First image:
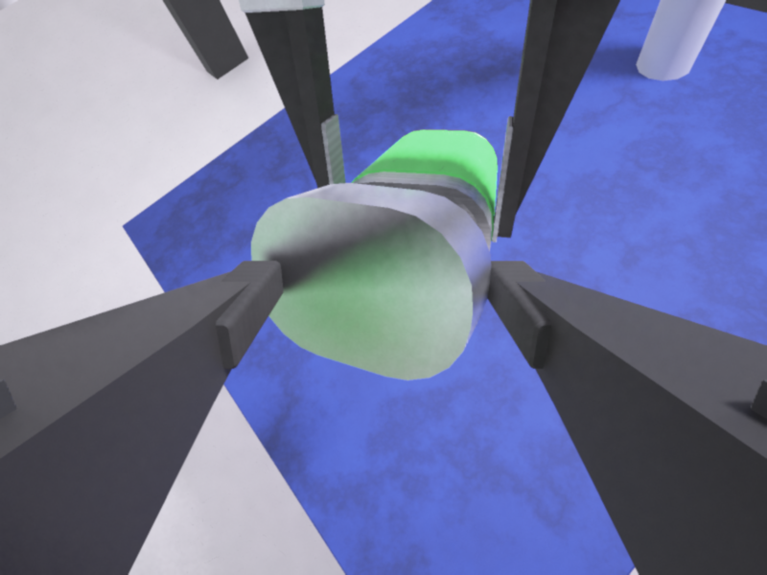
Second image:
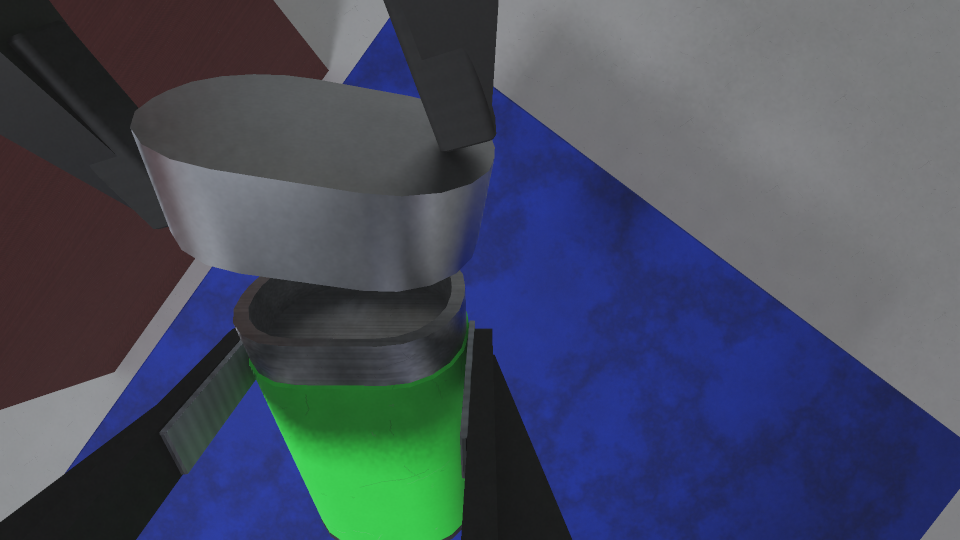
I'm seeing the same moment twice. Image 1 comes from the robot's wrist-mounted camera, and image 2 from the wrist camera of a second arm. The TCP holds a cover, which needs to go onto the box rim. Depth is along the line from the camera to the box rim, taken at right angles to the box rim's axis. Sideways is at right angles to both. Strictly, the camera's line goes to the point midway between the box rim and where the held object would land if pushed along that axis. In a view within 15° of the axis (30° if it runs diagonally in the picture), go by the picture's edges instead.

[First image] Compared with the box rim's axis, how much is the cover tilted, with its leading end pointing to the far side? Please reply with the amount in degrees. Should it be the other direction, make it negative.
1

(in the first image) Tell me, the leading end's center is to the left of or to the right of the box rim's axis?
Left

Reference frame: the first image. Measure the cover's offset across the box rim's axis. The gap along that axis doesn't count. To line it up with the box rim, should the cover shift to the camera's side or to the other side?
the other side

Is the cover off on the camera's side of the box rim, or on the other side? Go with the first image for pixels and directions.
the camera's side
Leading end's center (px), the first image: (383, 264)
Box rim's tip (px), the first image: (405, 241)
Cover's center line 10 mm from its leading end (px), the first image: (365, 278)
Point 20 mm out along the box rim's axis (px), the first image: (388, 272)
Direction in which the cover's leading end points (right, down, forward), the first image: [0.43, -0.39, 0.82]
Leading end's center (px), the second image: (338, 215)
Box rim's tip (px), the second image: (354, 290)
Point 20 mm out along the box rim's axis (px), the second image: (335, 209)
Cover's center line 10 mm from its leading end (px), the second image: (335, 167)
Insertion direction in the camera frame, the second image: [0.01, 0.83, 0.56]
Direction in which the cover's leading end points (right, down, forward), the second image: [-0.16, 0.75, 0.64]
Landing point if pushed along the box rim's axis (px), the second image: (357, 296)
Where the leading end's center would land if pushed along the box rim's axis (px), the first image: (400, 234)
